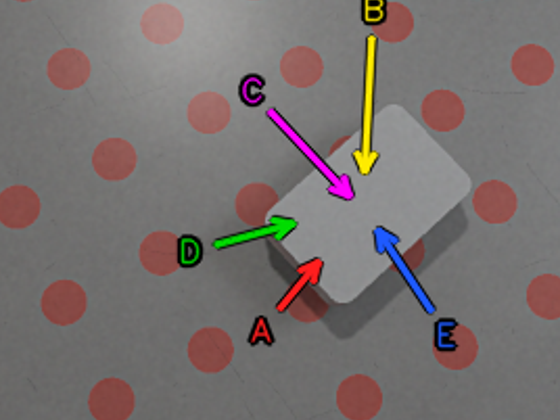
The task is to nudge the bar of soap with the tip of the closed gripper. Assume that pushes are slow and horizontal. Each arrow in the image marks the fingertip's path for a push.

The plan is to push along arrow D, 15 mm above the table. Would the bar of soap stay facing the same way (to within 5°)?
Yes

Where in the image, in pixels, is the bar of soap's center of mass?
(364, 206)

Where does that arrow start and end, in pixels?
From (217, 244) to (291, 224)
